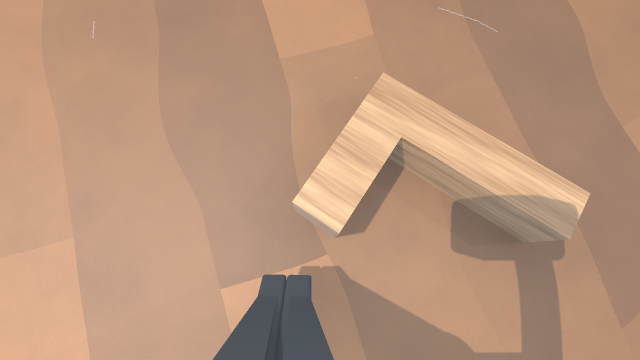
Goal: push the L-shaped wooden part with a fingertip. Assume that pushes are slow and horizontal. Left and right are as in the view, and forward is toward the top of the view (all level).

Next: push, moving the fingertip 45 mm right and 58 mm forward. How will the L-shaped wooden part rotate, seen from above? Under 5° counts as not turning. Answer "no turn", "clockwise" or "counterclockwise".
clockwise

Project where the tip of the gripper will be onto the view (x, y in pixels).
(397, 143)

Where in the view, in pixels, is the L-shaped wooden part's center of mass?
(420, 165)

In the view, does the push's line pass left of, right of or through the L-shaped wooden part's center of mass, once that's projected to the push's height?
Left of it
